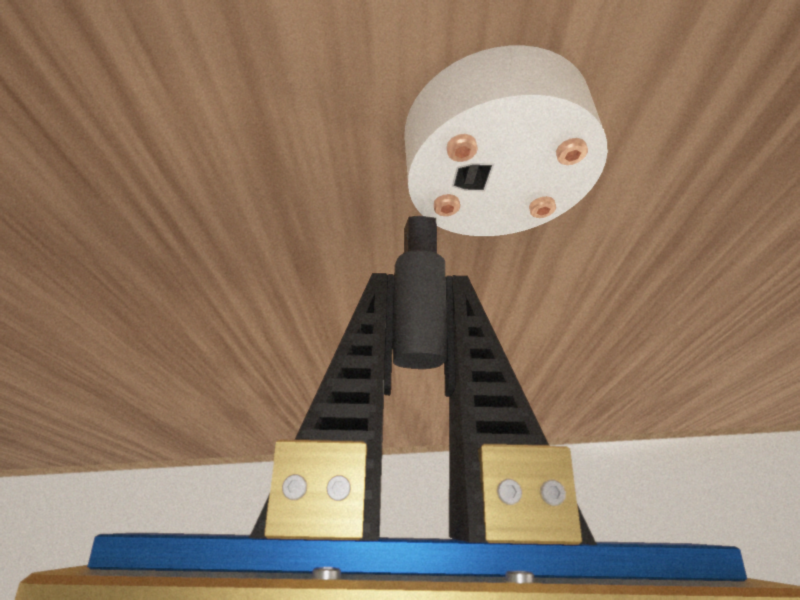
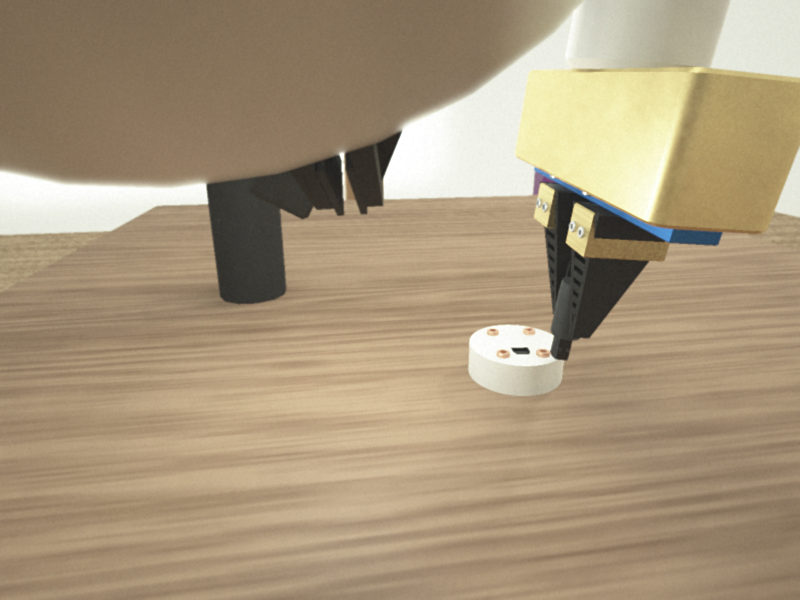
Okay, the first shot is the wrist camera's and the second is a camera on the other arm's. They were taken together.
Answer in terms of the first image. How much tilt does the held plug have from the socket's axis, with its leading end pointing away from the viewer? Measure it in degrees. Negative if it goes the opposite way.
-4

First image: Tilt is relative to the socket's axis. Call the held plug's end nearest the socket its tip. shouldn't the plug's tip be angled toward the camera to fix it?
no

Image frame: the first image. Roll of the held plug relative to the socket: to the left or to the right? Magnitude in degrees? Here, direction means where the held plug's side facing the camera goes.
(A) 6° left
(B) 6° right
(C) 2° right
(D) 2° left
B

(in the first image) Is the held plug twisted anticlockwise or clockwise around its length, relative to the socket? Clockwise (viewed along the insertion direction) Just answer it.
Clockwise

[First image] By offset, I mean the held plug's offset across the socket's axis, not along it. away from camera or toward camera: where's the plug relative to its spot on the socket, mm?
away from camera, 12.3 mm

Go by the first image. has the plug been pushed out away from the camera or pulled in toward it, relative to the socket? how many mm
pushed out away from the camera, 12.3 mm

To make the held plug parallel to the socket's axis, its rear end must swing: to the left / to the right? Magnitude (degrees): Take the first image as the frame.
5° right
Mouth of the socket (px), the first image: (471, 177)
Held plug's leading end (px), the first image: (419, 223)
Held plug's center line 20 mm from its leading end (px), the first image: (419, 290)
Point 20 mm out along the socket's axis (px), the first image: (482, 243)
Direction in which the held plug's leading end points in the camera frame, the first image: [0.02, -0.91, 0.41]
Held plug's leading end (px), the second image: (559, 356)
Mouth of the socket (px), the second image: (521, 350)
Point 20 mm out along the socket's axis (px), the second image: (524, 313)
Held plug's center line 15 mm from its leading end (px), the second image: (566, 328)
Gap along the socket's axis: 2.2 mm
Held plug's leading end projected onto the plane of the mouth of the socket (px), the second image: (559, 360)
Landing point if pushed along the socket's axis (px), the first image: (419, 217)

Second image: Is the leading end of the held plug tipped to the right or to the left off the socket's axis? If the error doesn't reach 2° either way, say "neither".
Left
